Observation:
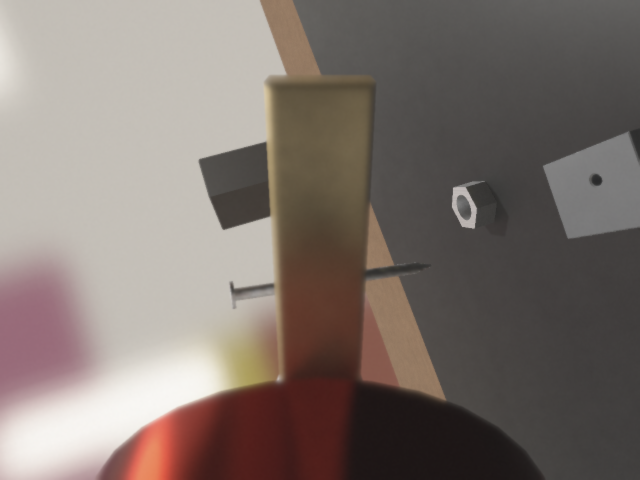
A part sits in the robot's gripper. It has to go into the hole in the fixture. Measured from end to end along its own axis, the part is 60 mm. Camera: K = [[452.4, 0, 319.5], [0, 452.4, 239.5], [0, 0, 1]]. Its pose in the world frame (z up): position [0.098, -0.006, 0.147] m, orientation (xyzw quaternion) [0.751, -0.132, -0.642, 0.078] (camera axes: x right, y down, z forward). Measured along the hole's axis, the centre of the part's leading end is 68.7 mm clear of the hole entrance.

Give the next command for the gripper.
Tilt the part's rear end 9° down in the image, pivoting on its tip. Shift the part 9.5 mm up in the image. Then push it straight in.
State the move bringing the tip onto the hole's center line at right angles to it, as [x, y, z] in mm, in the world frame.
[-0.7, 9.5, 0.1]
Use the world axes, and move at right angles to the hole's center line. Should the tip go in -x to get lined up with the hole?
yes
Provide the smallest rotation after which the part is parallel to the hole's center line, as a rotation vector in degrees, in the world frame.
[9, 0, -1]
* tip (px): (430, 265)
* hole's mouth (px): (595, 180)
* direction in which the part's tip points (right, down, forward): [0.96, -0.12, 0.24]
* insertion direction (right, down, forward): [0.93, -0.28, 0.25]
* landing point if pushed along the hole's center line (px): (606, 206)
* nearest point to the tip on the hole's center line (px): (420, 235)
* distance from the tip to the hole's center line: 9.5 mm
